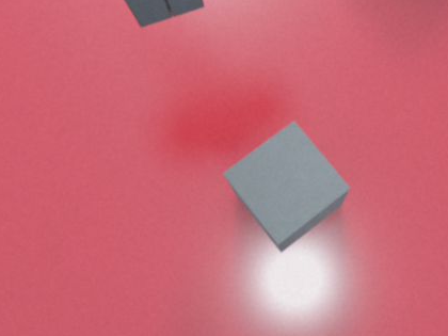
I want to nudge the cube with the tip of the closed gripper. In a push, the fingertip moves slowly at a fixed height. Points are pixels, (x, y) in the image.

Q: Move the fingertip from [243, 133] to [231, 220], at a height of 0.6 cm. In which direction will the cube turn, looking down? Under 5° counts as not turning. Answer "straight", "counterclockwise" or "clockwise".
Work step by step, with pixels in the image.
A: In the image, it goes mostly down.
The center of mass is at [287, 190]. Projected to the push's height, it's at [287, 195].
The push's line passes left of the center of mass.
Pushing down, left of the center of mass, turns it counterclockwise.
Answer: counterclockwise
